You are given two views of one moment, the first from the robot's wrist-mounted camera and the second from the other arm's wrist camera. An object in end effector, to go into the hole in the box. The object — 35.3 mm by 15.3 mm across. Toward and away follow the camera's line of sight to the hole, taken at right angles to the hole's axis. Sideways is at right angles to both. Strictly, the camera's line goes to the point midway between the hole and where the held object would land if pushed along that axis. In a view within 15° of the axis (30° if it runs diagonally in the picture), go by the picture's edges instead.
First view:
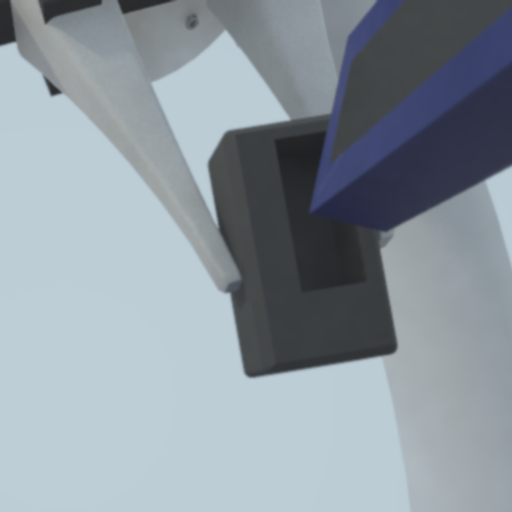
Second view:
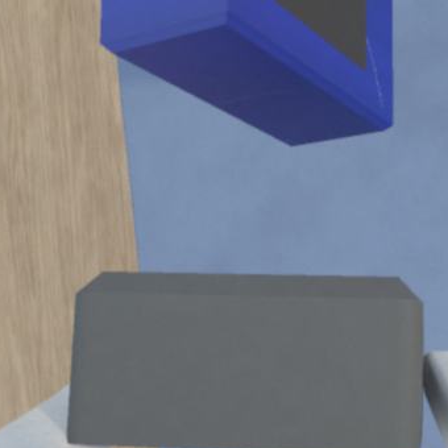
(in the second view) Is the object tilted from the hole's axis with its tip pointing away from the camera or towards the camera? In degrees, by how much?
1 degree towards

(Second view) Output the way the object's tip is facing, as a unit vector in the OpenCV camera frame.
[0.00, 0.99, -0.11]

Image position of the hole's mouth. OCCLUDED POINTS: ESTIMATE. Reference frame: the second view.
(258, 300)

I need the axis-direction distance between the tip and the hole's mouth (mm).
22

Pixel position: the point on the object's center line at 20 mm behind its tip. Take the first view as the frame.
(436, 74)

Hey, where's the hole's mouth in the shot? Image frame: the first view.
(322, 210)

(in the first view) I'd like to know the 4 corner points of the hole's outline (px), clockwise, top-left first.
(274, 139), (342, 128), (370, 281), (301, 292)

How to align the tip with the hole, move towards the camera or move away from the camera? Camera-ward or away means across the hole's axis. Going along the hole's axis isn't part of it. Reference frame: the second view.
Away

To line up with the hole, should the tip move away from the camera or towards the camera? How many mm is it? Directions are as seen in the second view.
7 mm away

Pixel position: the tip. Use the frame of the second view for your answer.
(264, 97)

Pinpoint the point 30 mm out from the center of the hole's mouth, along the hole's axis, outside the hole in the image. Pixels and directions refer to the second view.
(269, 51)

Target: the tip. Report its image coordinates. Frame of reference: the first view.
(364, 136)

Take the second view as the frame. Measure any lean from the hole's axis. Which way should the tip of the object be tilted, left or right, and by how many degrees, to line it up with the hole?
Left, 2 degrees

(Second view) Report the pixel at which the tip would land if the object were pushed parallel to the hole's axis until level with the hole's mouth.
(255, 293)

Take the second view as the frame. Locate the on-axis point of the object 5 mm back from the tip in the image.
(265, 53)

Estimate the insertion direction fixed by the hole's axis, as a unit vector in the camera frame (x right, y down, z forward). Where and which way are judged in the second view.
[-0.03, 0.99, -0.10]

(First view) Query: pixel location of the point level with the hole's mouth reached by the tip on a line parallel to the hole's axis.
(313, 183)

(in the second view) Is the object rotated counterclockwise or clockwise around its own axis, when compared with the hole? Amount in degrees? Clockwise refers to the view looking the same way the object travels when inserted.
22 degrees clockwise

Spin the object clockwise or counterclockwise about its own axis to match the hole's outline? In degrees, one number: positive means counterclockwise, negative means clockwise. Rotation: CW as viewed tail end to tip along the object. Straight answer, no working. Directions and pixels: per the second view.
22

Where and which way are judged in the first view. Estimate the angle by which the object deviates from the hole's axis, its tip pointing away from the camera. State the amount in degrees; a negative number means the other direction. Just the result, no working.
-1

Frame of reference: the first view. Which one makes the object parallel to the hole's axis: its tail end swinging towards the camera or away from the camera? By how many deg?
1 degree towards
